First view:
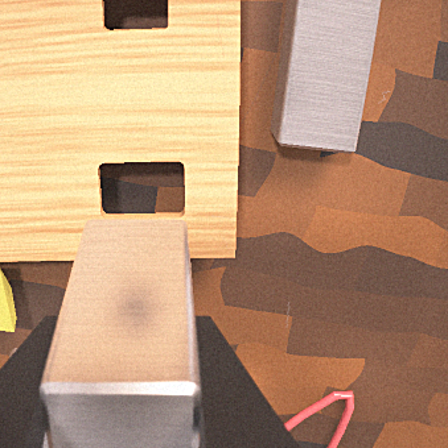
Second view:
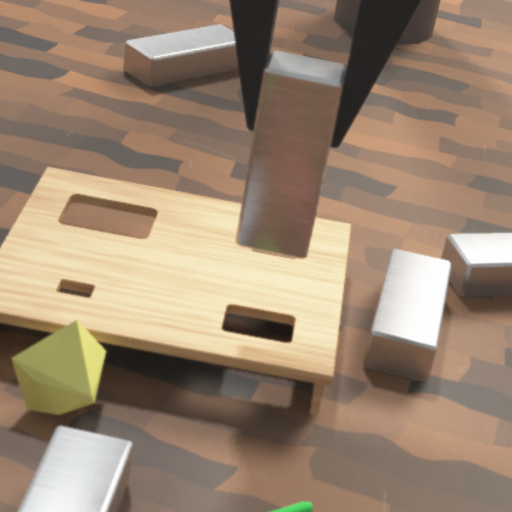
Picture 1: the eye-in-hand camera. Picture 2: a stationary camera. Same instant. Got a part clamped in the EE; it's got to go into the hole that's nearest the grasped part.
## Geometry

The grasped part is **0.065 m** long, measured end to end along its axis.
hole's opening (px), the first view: (141, 190)
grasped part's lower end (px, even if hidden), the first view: (136, 249)
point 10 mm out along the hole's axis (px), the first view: (140, 203)
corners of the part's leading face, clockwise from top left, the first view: (89, 222), (182, 221), (181, 276), (93, 276)
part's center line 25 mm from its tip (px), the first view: (131, 301)
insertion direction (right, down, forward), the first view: [0.01, -0.51, 0.86]
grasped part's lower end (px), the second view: (273, 242)
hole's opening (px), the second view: (258, 323)
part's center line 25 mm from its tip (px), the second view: (285, 177)
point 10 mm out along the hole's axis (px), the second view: (263, 300)
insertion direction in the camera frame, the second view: [-0.15, 0.83, 0.53]
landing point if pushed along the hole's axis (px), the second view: (258, 326)
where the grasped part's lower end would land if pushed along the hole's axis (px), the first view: (142, 197)

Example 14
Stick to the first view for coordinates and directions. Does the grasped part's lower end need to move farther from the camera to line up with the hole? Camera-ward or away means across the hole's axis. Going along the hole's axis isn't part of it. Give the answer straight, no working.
no

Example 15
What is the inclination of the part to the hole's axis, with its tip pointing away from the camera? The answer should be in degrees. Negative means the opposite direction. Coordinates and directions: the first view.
+1

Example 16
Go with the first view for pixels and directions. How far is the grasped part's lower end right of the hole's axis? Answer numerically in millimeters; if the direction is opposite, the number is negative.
+0.3

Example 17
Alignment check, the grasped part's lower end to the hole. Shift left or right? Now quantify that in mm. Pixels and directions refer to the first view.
0.3 mm left
